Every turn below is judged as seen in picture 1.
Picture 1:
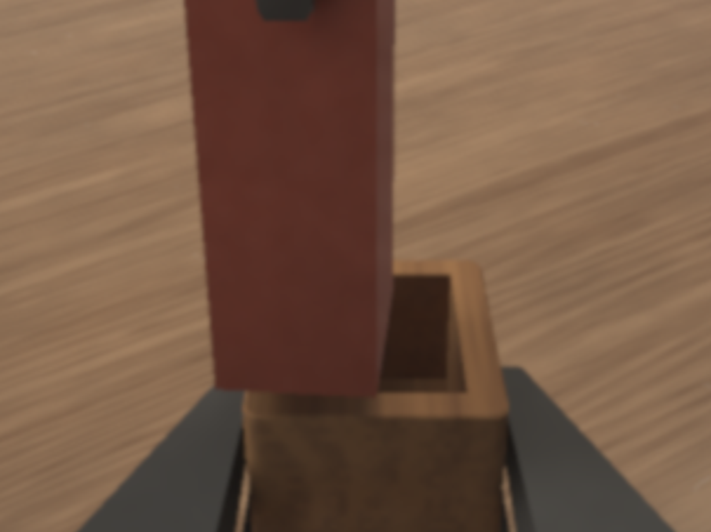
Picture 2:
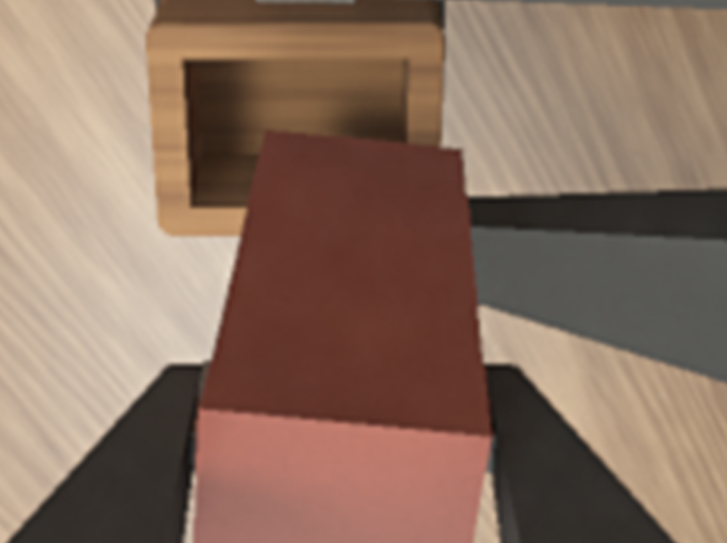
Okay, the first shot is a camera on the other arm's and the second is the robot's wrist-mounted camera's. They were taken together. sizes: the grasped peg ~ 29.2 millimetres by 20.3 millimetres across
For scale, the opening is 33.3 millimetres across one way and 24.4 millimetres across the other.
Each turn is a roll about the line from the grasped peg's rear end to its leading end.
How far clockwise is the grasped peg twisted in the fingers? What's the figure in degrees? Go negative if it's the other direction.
4.9
